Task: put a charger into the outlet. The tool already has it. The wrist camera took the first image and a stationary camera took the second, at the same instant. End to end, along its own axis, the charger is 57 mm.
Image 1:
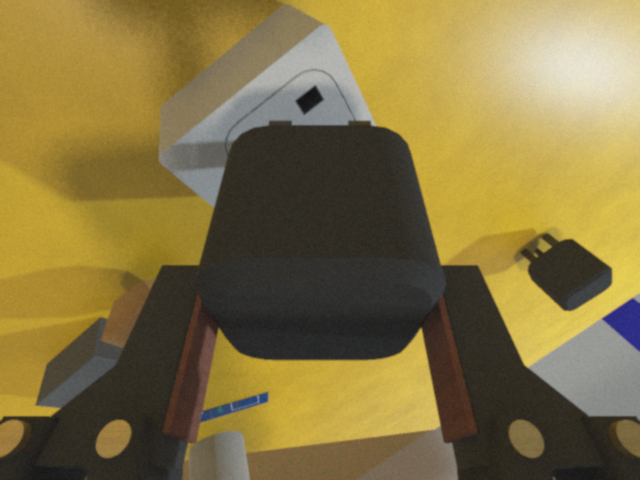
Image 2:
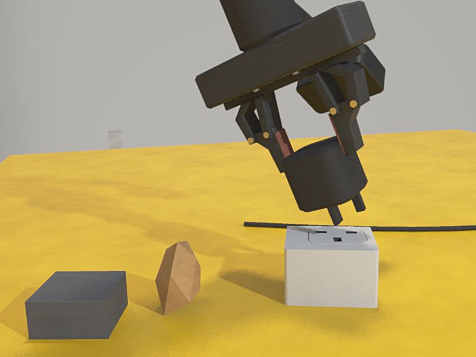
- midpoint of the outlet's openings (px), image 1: (297,143)
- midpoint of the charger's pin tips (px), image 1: (320,153)
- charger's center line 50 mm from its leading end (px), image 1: (320,301)
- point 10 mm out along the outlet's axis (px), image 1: (306,157)
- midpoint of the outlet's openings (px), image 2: (336,236)
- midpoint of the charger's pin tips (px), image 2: (343,218)
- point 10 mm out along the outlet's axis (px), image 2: (337,222)
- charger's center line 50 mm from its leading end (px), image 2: (317,155)
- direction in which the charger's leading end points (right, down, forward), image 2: [0.39, 0.91, 0.12]
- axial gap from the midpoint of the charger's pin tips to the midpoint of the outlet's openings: 13 mm
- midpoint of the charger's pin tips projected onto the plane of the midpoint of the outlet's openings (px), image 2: (342,236)
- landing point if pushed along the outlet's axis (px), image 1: (307,135)

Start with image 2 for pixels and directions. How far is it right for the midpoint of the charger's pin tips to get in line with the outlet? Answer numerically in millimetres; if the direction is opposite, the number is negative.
-4

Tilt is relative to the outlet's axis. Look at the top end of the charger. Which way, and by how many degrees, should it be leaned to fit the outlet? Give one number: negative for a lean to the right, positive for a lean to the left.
-21°

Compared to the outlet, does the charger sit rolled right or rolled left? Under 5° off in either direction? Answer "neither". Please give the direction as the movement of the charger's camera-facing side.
left

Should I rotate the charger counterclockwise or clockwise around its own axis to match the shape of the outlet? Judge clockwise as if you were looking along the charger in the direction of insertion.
counterclockwise
